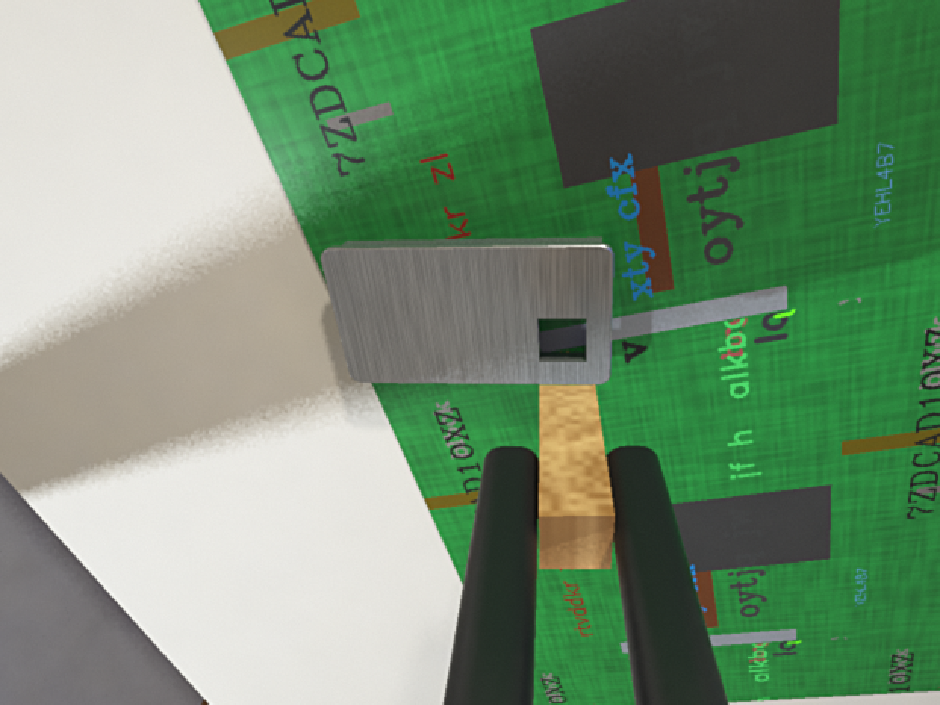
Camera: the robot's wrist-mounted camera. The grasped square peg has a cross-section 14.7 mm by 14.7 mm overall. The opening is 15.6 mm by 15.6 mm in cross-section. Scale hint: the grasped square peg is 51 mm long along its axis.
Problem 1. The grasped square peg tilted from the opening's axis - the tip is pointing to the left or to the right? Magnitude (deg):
left, 5°
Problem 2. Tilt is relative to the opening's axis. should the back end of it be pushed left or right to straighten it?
left
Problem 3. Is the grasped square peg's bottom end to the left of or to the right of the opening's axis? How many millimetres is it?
right, 3.5 mm
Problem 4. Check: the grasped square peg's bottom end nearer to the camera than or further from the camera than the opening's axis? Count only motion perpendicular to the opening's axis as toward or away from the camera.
further
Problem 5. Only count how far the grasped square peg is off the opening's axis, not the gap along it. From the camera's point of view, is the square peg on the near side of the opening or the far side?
The far side.
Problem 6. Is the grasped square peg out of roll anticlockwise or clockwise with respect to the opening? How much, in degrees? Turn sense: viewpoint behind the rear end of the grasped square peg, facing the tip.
clockwise, 2°
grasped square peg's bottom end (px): [567, 408]
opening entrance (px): [562, 340]
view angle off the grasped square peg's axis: 32°
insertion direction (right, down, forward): [0.09, -0.55, 0.83]
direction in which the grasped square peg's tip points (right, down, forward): [0.00, -0.54, 0.84]
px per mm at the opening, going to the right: 3.1
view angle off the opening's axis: 26°
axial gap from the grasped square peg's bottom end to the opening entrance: 37.8 mm
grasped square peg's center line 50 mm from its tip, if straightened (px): [555, 540]
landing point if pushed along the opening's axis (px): [572, 345]
